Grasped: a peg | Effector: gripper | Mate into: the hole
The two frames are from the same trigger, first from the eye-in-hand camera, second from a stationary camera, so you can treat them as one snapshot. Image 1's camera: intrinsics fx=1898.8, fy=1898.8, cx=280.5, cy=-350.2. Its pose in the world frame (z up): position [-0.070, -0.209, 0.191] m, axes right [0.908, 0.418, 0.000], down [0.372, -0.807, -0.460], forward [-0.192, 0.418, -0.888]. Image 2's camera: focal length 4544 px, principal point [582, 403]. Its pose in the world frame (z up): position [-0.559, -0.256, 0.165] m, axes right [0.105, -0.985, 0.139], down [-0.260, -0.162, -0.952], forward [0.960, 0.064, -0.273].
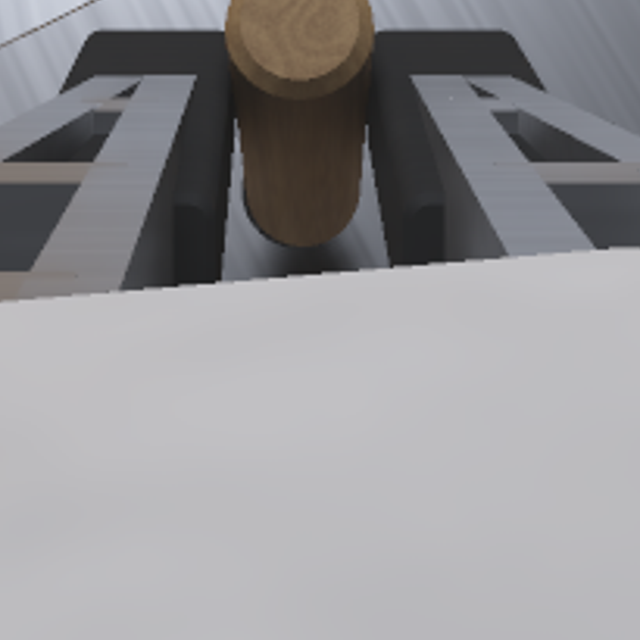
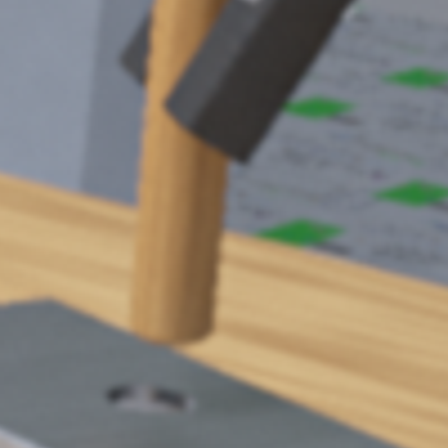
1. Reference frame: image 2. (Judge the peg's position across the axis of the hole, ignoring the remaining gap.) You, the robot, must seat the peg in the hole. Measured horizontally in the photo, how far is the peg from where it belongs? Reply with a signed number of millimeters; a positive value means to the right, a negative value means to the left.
+1.4 mm
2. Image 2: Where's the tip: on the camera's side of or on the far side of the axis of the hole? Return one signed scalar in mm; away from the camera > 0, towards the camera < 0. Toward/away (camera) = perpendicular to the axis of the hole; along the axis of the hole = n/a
0.7
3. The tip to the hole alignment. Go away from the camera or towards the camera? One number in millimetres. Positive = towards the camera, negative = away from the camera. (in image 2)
0.7
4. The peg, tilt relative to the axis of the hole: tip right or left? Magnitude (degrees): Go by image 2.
right, 2°
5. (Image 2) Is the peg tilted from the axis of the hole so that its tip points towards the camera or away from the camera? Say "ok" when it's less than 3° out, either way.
ok
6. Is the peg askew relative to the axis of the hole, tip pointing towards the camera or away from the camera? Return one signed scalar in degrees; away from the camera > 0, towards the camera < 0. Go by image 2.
1
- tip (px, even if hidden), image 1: [303, 190]
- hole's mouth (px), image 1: [298, 190]
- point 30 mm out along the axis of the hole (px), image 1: [301, 105]
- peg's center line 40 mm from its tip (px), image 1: [299, 43]
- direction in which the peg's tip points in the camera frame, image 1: [0.02, 0.49, 0.87]
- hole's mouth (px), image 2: [150, 399]
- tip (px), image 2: [170, 336]
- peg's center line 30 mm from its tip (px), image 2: [194, 71]
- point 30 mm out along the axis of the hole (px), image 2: [181, 135]
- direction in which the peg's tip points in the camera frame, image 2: [-0.11, 0.95, 0.30]
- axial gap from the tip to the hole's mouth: 7.2 mm
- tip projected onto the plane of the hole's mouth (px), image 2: [162, 398]
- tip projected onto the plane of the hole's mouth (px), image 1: [302, 208]
